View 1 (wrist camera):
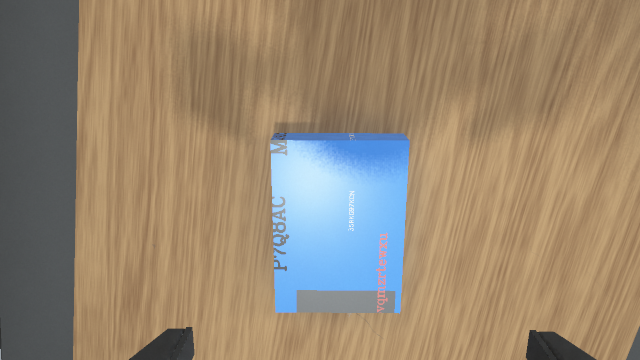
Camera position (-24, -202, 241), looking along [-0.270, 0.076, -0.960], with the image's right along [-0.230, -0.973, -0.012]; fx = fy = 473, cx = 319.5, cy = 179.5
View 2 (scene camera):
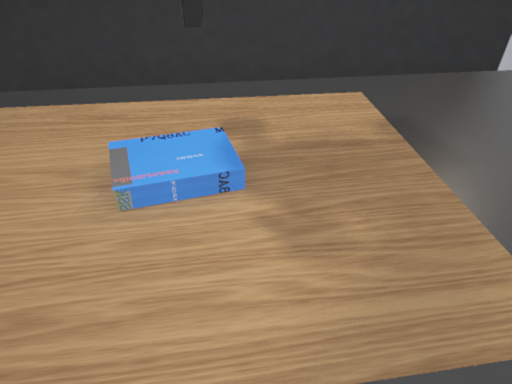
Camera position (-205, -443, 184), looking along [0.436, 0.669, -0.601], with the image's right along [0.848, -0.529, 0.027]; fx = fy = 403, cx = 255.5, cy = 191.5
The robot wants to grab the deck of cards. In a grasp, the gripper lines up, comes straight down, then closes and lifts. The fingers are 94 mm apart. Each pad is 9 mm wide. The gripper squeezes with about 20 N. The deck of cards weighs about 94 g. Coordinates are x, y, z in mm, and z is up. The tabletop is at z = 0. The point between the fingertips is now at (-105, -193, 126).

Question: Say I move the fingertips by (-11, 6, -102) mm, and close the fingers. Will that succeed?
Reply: No

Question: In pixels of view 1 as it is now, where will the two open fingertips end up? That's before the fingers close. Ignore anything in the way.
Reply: (245, 237) and (434, 238)
